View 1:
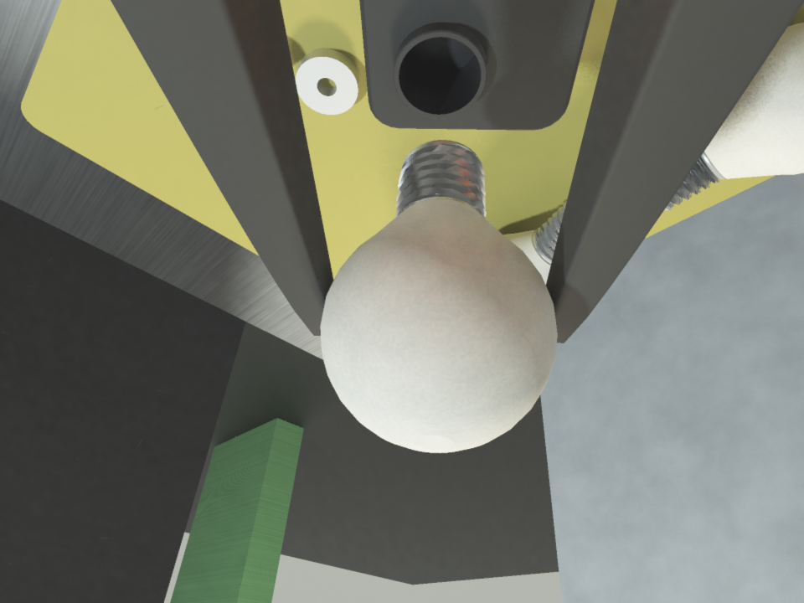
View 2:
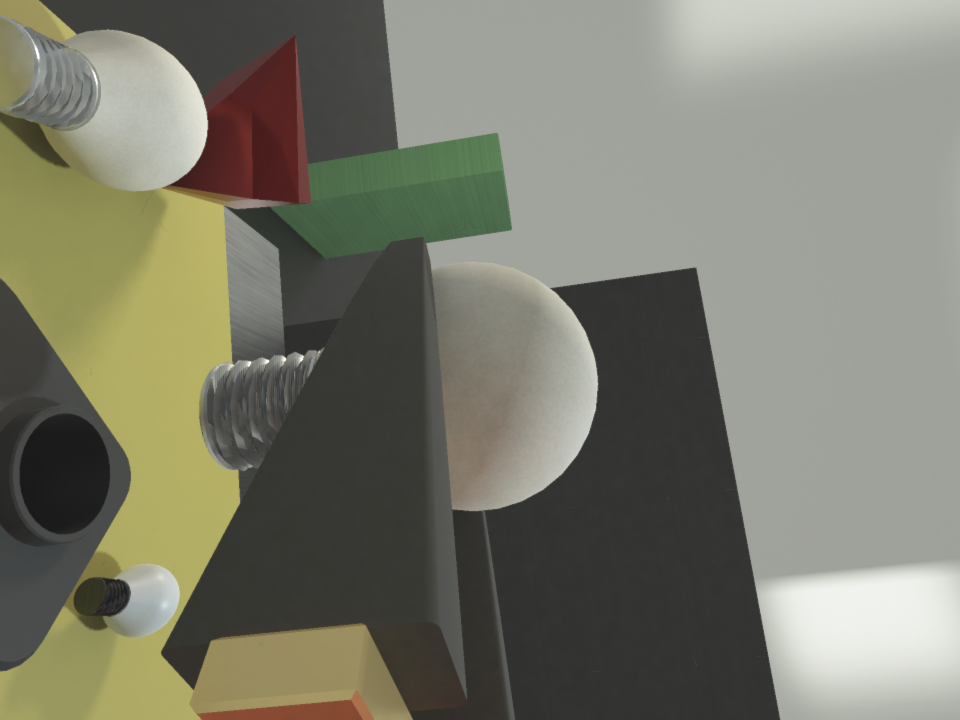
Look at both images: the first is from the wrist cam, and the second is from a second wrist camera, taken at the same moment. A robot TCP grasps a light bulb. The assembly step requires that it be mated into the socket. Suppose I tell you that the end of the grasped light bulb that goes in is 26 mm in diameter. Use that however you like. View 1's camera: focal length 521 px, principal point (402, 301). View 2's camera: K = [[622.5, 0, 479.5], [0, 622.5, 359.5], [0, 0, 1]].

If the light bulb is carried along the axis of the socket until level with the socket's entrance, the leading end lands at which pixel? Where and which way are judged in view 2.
(88, 435)
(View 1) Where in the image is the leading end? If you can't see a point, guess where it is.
(441, 172)
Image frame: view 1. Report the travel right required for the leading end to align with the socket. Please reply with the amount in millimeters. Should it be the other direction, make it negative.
-1.6
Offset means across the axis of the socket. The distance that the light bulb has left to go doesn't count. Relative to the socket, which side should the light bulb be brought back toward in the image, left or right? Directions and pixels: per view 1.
Left
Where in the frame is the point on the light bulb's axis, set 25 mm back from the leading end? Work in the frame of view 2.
(329, 403)
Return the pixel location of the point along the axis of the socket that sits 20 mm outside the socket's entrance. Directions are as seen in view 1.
(438, 113)
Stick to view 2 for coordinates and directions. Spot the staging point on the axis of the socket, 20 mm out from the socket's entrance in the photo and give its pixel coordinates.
(152, 462)
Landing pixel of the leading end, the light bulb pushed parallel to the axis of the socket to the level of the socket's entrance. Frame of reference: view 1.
(443, 107)
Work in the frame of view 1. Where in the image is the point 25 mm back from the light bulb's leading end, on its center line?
(439, 231)
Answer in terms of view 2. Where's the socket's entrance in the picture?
(69, 472)
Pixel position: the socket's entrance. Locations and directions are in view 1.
(439, 78)
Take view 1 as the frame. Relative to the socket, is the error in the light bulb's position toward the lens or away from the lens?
Away from the lens
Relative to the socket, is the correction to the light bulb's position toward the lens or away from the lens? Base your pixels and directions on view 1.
Toward the lens
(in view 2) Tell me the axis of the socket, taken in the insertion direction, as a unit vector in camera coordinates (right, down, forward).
[-0.99, 0.13, 0.09]
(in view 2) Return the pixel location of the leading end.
(226, 417)
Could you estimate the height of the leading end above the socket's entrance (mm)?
34.5
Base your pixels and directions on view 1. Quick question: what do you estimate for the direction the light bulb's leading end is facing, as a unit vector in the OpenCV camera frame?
[0.06, -0.80, 0.60]
